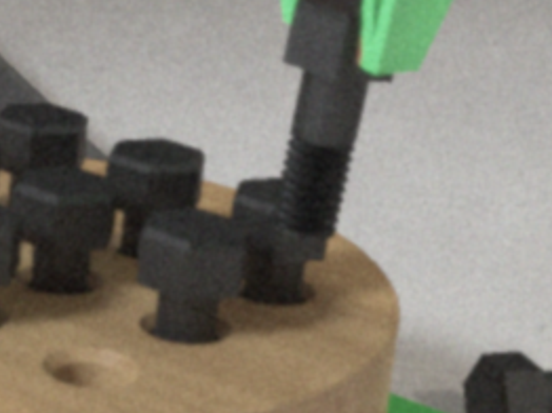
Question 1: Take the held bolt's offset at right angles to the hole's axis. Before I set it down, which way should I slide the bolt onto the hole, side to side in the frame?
Left

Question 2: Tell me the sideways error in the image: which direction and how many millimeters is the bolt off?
Right, 23.2 mm

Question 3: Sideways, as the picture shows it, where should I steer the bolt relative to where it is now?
Further left

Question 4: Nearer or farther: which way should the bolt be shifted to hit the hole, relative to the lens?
Nearer

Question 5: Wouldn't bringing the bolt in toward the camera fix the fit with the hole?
Yes

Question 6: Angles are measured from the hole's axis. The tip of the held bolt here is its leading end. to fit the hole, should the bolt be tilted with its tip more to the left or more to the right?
right

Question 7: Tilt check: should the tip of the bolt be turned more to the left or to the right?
right
